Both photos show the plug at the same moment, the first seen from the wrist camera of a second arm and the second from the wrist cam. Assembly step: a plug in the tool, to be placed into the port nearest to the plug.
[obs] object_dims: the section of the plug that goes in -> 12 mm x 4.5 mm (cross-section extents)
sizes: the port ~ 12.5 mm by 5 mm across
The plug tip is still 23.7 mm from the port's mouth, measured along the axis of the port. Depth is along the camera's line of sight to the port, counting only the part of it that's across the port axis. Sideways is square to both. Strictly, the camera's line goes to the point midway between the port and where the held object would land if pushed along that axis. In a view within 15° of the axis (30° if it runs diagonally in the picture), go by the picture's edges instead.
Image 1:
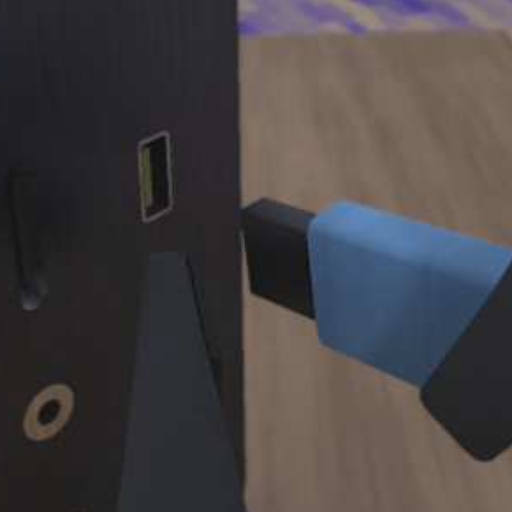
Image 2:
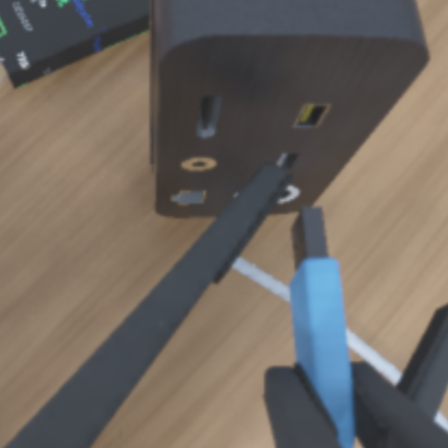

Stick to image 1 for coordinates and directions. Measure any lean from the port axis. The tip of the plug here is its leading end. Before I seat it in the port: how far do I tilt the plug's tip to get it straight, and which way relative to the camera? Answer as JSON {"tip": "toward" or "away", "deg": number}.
{"tip": "toward", "deg": 6}
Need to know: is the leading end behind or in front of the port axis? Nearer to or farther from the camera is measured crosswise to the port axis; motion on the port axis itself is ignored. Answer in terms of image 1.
In front
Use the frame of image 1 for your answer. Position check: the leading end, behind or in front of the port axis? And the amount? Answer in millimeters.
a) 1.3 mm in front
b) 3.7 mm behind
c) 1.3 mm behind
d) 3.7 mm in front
d
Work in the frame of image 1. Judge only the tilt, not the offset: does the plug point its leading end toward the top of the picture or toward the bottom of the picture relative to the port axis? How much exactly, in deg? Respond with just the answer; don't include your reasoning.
Down, 5°
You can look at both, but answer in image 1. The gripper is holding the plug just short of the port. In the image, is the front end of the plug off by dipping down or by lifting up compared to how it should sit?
down
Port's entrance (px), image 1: (155, 177)
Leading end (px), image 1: (256, 245)
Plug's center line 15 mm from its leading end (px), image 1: (351, 280)
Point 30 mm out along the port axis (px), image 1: (316, 256)
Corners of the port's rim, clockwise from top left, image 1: (140, 145), (165, 133), (169, 207), (145, 219)
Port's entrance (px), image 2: (311, 116)
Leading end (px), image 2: (305, 217)
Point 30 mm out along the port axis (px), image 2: (326, 246)
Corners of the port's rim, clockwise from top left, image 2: (306, 104), (328, 104), (315, 126), (294, 127)
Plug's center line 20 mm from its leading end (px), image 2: (316, 308)
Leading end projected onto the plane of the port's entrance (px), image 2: (293, 114)
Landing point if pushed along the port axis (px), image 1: (133, 182)
